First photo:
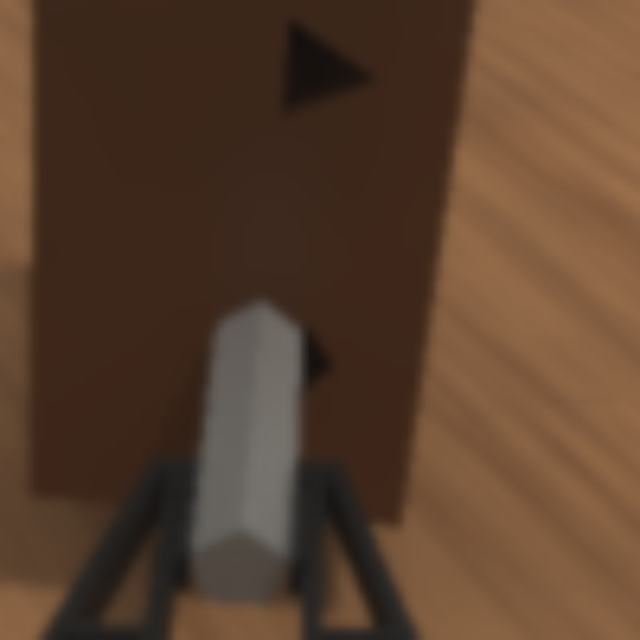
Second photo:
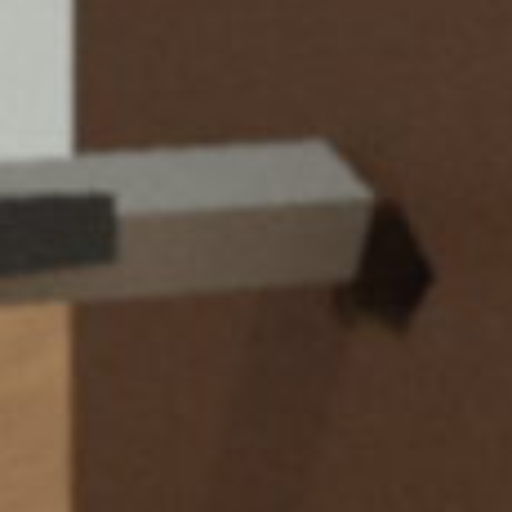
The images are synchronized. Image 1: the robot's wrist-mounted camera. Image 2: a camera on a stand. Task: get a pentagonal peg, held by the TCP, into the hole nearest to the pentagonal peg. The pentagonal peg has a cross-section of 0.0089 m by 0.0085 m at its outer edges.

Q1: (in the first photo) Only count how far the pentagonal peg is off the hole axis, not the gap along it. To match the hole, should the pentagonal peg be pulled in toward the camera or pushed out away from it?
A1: Pushed out
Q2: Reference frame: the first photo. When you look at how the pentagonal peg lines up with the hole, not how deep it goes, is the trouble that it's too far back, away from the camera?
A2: No
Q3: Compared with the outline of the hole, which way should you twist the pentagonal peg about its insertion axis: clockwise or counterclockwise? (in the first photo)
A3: Twist it clockwise.
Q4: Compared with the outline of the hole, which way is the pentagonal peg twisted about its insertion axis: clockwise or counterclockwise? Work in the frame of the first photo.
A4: It's twisted counterclockwise.
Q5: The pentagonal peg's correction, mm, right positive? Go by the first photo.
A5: 3.3 mm
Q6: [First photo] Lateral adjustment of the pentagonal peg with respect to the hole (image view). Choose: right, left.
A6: Right
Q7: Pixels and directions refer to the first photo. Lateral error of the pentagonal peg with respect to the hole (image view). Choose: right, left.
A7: Left
